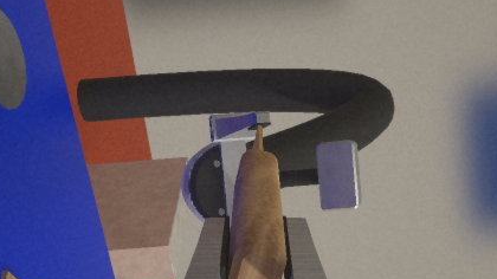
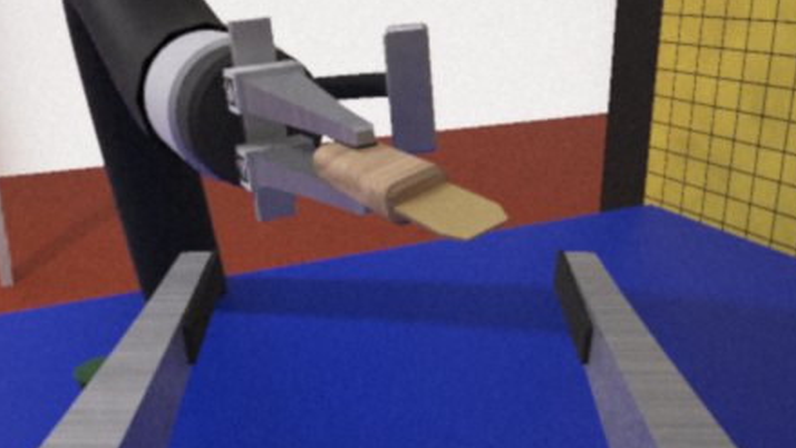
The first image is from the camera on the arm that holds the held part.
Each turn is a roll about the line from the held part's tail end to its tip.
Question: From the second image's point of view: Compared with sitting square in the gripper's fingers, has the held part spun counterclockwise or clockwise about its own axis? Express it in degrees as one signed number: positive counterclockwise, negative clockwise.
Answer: 13
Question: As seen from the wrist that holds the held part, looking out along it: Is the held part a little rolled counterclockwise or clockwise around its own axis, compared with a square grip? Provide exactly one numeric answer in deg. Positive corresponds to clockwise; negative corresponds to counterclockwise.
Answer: 13
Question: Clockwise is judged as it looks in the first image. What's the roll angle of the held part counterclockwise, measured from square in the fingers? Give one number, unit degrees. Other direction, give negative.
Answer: -13
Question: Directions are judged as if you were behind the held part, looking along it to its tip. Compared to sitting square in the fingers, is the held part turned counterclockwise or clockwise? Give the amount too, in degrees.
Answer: 13° clockwise
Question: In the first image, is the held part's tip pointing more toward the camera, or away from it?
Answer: away
